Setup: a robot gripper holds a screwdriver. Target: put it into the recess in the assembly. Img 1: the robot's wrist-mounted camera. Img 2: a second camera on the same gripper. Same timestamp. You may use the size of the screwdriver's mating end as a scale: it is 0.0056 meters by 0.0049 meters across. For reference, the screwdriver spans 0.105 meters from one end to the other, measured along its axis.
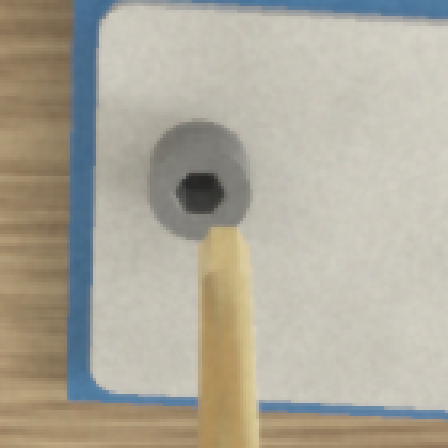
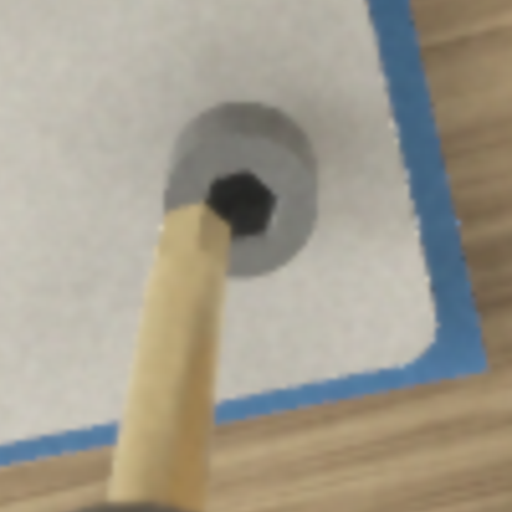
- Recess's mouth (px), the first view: (199, 195)
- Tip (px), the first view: (223, 245)
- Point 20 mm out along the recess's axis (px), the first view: (199, 280)
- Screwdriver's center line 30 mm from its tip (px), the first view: (227, 398)
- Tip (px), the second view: (194, 236)
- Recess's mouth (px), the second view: (240, 207)
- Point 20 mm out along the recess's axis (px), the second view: (232, 311)
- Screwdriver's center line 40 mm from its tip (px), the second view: (160, 474)
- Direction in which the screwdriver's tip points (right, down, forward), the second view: [0.08, -0.36, 0.93]
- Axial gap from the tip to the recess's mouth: 9 mm
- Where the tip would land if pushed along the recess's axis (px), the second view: (198, 194)
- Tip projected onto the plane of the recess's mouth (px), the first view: (223, 210)

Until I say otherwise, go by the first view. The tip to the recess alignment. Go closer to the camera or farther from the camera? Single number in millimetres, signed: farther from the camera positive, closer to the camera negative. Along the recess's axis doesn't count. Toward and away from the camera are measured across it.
-2

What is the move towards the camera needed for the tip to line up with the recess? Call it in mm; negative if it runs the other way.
2

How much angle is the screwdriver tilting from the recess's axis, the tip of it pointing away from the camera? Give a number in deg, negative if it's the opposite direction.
-1

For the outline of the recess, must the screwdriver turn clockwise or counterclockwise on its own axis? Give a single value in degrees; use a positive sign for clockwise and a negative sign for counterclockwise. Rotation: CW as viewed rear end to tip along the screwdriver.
4
